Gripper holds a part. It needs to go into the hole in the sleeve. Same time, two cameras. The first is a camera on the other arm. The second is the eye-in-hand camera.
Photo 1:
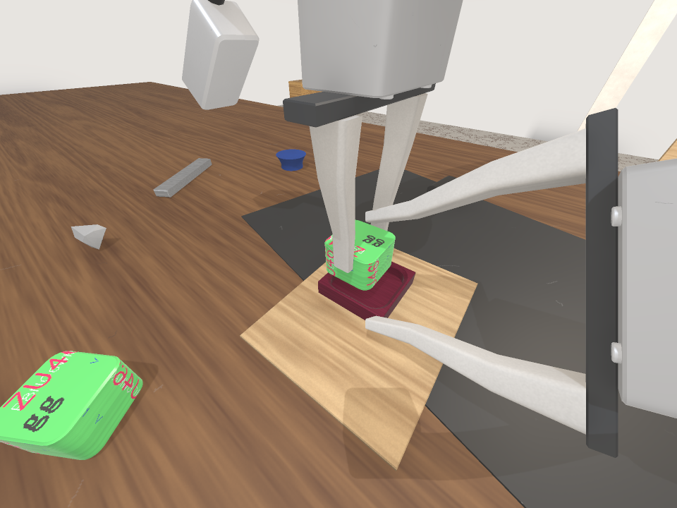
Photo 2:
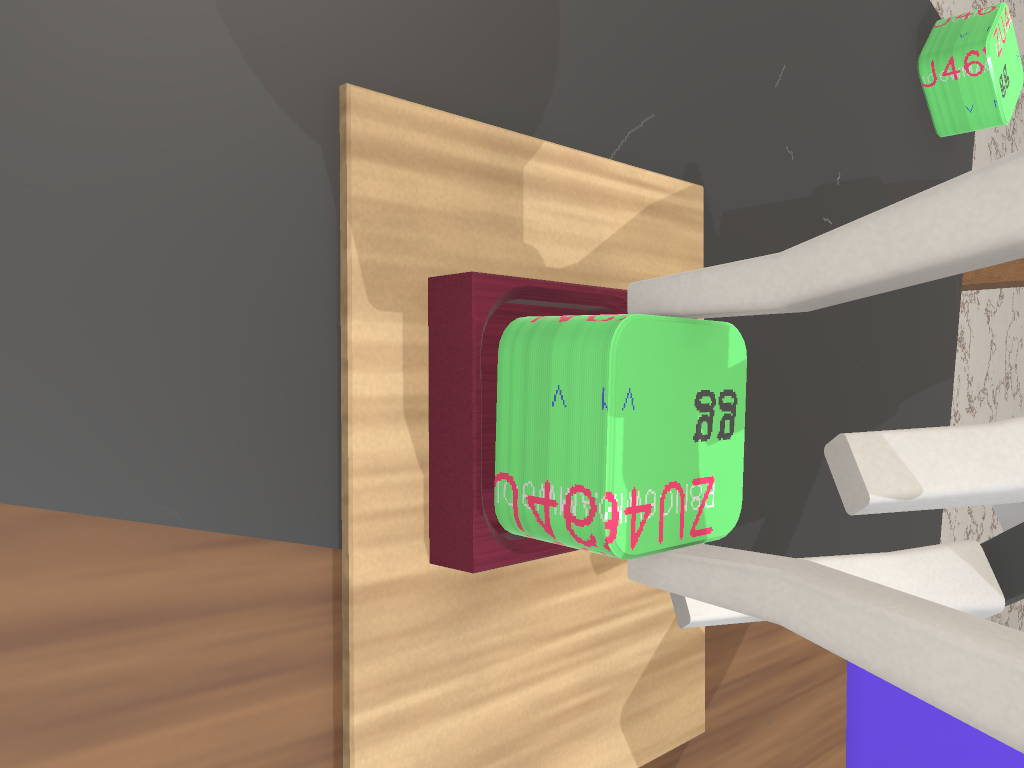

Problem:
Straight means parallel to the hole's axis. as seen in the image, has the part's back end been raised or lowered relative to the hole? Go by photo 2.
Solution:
it's been lowered.
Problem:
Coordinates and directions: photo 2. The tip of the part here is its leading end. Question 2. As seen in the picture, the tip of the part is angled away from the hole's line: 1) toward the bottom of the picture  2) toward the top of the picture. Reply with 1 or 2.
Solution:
2
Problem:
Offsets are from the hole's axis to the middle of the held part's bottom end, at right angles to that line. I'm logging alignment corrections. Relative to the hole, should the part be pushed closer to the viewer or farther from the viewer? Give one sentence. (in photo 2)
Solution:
It should be pushed farther from the viewer.
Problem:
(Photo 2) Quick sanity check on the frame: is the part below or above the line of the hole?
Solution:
Below
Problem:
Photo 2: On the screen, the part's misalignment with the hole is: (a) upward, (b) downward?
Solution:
(b) downward
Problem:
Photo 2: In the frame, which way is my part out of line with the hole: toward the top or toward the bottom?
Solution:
bottom
